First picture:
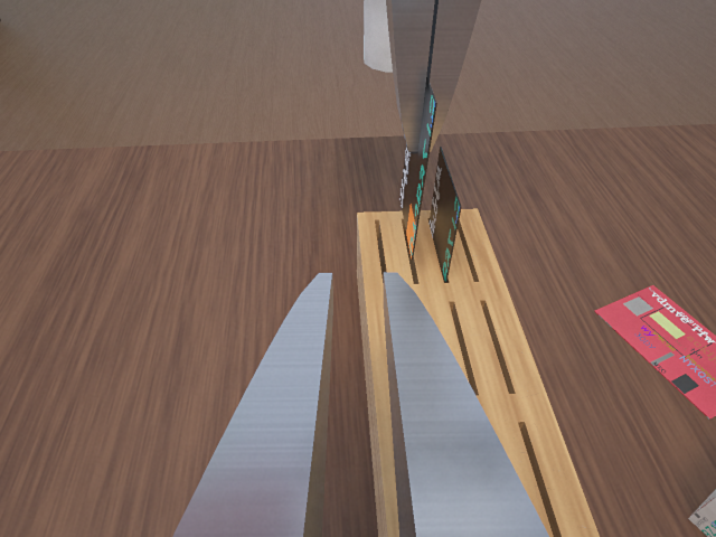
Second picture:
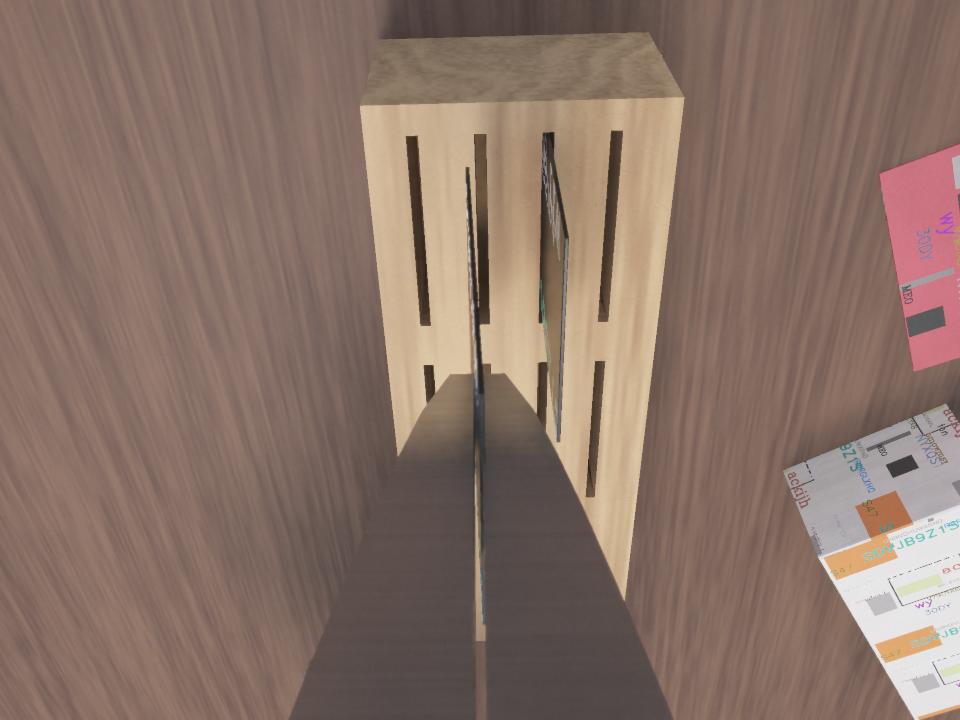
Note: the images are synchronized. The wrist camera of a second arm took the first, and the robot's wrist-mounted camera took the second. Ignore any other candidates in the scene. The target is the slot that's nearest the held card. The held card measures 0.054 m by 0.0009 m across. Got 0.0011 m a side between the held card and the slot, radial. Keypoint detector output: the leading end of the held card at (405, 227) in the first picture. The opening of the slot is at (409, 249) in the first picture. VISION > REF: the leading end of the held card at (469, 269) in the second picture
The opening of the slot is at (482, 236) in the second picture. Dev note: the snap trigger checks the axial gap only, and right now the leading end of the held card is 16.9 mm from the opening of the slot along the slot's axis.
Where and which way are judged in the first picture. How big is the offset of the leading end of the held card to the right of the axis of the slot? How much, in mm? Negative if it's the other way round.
-3
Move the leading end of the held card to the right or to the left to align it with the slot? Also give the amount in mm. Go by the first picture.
Right, 3 mm
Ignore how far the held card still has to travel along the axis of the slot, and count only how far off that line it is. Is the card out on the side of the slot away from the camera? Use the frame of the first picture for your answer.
No
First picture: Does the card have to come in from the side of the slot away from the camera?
No
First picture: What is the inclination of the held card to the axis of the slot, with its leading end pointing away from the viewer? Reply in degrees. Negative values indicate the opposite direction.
-1
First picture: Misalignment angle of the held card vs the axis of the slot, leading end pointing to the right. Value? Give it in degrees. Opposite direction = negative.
-1
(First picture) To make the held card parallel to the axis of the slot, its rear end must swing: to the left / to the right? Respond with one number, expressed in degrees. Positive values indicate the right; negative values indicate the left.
-1
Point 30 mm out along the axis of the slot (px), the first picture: (414, 208)
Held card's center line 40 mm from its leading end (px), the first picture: (414, 165)
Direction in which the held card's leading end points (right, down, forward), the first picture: [-0.04, 0.72, 0.69]
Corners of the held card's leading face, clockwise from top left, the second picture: (465, 172), (469, 172), (473, 354), (469, 354)
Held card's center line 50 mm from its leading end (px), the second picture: (476, 392)
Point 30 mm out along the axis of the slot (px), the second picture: (483, 297)
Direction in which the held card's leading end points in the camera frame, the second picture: [-0.03, -0.58, 0.81]
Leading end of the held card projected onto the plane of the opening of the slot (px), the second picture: (469, 236)
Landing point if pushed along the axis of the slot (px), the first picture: (403, 249)
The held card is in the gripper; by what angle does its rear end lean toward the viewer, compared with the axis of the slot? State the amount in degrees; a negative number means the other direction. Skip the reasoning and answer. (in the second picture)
+1
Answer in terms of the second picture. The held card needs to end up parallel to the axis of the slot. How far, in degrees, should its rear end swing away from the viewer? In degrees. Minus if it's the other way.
+1
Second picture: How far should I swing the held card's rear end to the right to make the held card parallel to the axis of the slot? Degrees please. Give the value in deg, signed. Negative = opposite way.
-2
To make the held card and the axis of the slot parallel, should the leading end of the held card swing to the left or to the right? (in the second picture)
Right
